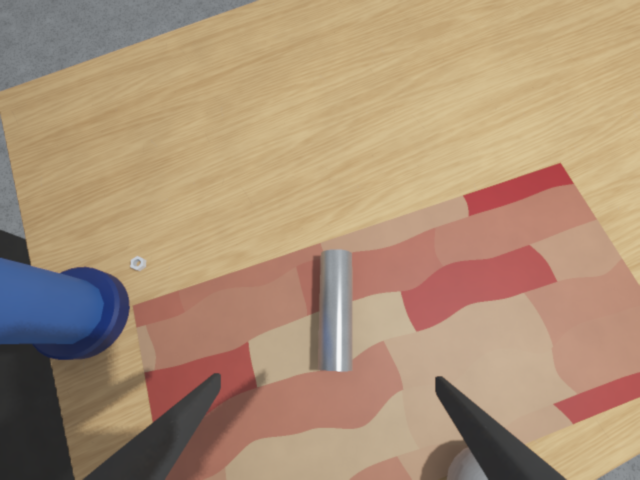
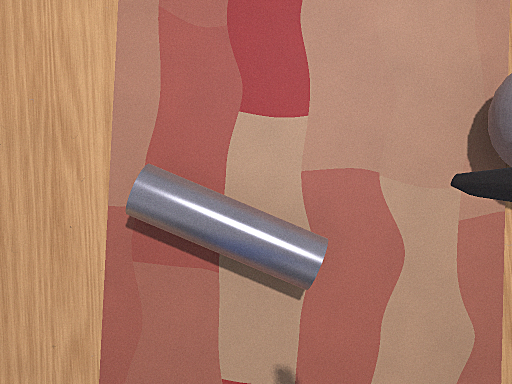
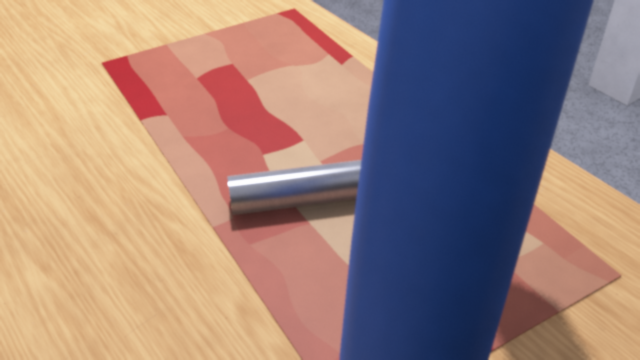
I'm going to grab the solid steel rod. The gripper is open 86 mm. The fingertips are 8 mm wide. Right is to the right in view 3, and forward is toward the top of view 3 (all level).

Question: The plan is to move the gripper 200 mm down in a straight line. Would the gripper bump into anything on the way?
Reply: No
